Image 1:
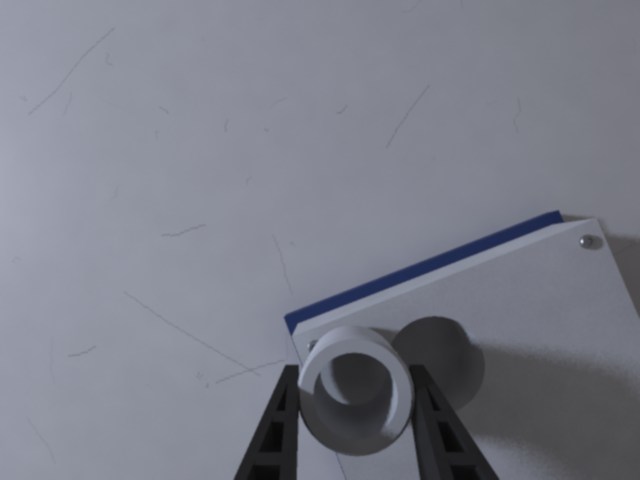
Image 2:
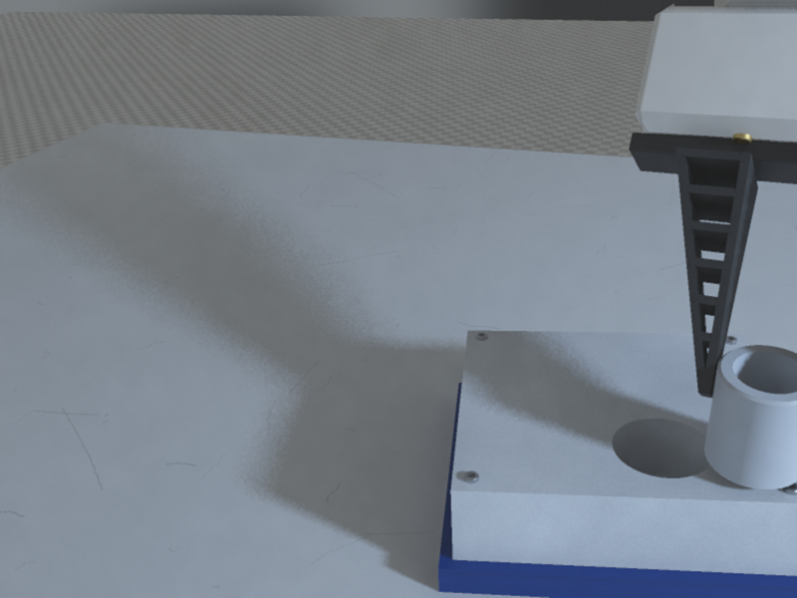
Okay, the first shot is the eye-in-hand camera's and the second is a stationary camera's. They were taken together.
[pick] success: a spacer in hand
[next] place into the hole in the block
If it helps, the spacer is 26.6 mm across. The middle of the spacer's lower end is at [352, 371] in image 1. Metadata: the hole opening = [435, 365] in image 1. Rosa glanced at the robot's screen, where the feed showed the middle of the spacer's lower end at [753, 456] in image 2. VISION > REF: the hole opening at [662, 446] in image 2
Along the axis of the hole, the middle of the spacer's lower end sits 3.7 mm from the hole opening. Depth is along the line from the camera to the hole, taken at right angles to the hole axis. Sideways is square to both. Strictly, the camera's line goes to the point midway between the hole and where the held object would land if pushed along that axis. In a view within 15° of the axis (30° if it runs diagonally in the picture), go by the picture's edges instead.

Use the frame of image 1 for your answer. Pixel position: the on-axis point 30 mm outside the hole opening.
[467, 397]
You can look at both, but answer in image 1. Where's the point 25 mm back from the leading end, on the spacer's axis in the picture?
[354, 391]
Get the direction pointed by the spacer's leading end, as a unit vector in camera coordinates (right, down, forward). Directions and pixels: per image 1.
[0.06, 0.11, 0.99]
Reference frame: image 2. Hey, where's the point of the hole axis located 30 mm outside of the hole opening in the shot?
[671, 359]
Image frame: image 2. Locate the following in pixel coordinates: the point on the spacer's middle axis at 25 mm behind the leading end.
[767, 385]
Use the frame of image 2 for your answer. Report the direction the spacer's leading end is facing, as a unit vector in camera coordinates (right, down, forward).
[0.06, 0.85, 0.53]
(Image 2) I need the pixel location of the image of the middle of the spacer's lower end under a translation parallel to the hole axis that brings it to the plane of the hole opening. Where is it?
[752, 466]
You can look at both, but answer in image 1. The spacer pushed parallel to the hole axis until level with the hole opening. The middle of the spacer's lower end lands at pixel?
[352, 368]
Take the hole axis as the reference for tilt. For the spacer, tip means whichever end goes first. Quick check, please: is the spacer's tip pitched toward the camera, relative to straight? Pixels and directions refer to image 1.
No
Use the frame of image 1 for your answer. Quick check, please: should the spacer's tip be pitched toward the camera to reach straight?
Yes
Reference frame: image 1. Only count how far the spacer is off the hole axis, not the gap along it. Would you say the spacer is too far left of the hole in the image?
Yes
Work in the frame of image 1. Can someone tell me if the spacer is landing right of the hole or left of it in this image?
It's landing left of it.
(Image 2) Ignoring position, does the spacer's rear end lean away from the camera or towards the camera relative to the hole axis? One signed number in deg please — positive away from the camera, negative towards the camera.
-5
